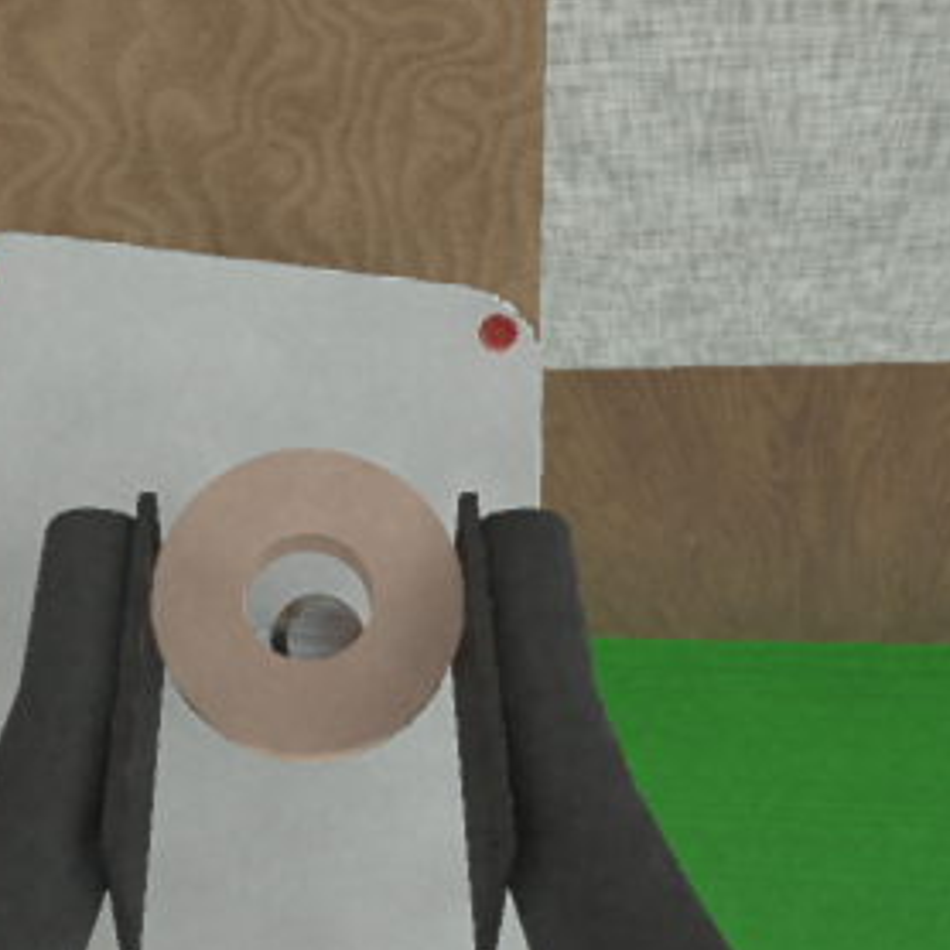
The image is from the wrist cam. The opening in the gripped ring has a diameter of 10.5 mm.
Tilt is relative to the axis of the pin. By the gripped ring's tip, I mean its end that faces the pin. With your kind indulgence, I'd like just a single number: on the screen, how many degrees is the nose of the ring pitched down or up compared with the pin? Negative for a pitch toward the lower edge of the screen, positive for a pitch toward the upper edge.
-4.6°
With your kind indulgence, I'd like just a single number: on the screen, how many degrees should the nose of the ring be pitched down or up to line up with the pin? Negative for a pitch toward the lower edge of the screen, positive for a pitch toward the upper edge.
+4.6°
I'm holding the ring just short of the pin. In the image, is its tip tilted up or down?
Down
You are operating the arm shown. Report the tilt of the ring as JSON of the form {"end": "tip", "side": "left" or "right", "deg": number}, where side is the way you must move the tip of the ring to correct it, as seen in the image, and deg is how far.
{"end": "tip", "side": "left", "deg": 9.2}
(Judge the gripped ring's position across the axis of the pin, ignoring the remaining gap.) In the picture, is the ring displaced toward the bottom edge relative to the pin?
No
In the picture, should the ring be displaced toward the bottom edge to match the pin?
Yes
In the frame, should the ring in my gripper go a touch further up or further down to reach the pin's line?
down
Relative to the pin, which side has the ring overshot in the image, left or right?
Left
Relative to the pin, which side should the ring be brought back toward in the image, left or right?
Right
